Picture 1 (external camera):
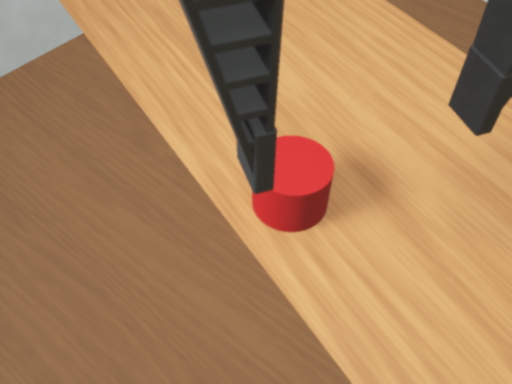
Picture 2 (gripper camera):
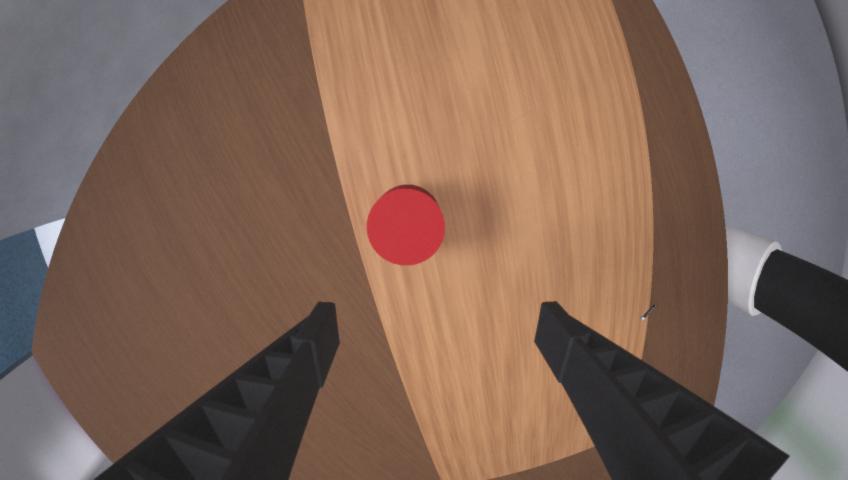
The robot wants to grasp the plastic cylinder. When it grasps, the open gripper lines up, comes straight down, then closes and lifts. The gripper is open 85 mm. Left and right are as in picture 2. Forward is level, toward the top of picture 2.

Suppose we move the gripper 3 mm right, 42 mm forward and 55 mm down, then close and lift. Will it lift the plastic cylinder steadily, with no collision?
Yes
